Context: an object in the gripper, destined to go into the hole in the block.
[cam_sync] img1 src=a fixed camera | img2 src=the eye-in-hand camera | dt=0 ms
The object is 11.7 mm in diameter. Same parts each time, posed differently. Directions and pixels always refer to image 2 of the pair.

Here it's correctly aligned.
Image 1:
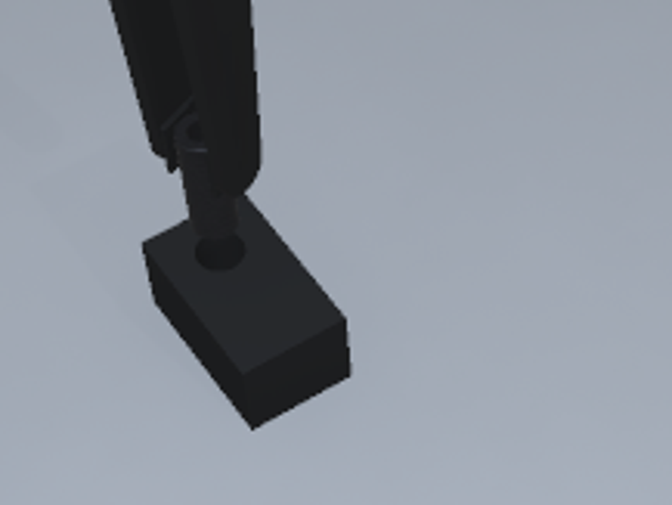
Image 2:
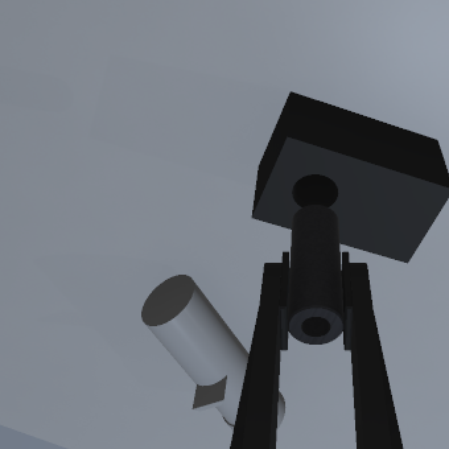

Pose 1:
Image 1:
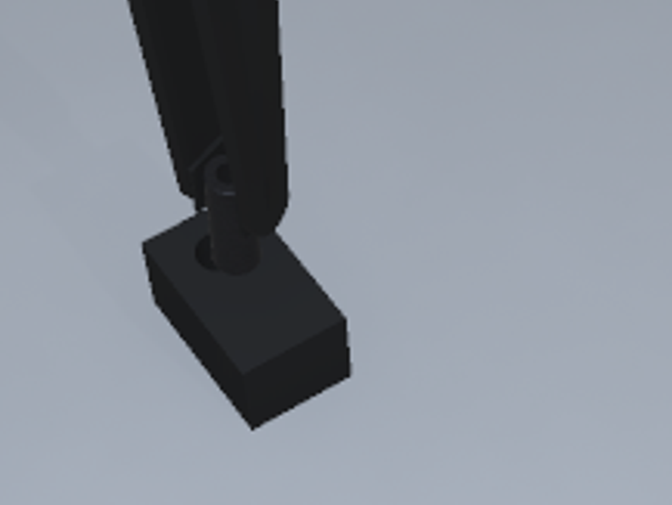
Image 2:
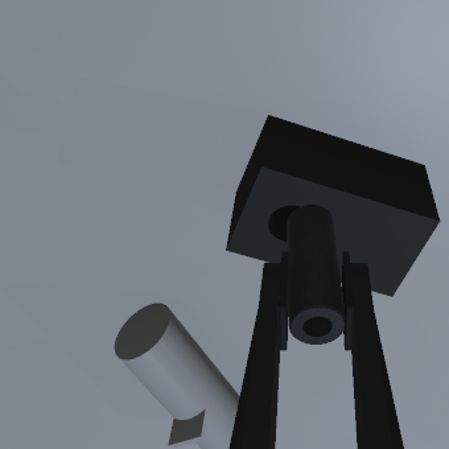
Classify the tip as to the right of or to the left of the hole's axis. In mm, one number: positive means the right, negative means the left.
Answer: +4.4
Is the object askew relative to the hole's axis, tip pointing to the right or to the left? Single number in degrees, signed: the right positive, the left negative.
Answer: -3
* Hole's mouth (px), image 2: x=292, y=224
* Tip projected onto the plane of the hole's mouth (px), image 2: x=310, y=221

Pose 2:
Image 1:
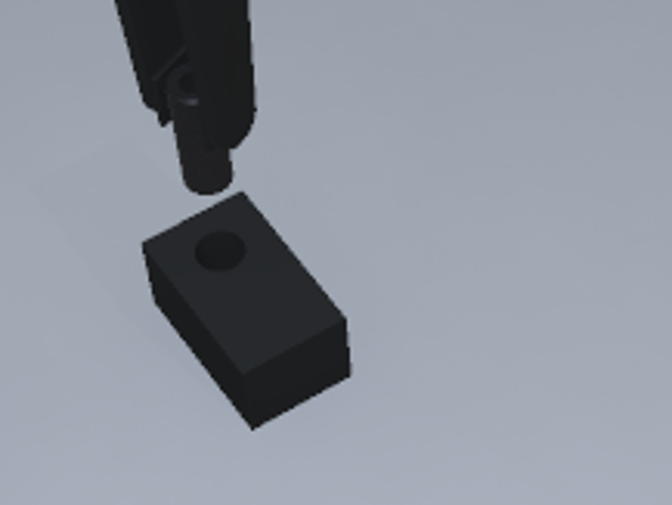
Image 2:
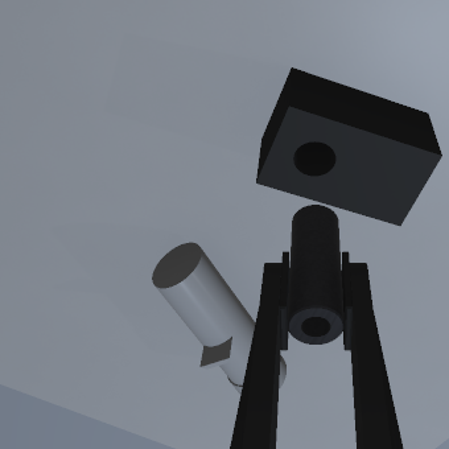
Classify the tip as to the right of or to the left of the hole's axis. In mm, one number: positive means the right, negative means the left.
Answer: 0.0
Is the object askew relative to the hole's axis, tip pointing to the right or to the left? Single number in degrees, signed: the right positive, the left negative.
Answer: 0
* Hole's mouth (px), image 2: x=314, y=159
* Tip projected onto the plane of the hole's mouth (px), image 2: x=314, y=158

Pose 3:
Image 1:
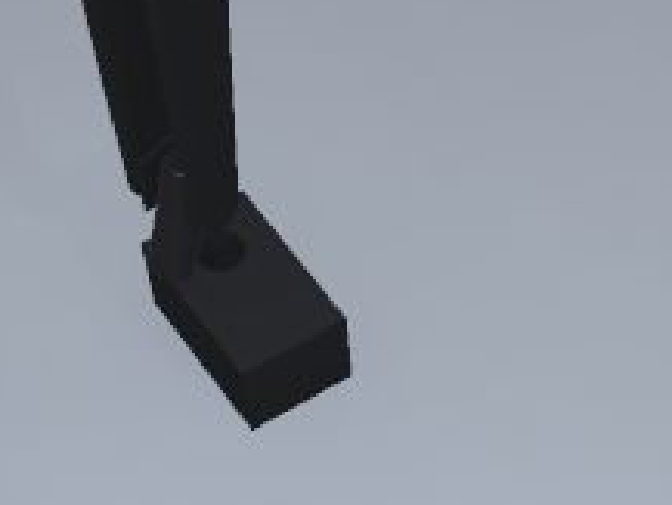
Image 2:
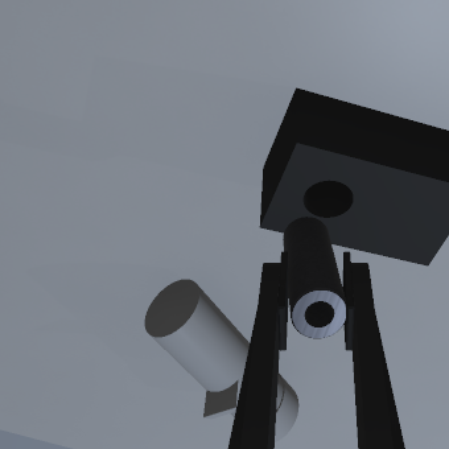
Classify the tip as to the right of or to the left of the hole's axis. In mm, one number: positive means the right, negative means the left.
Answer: -6.0
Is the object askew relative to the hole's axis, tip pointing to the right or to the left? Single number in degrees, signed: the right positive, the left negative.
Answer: -5
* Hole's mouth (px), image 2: x=328, y=199
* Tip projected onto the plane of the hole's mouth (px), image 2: x=305, y=232
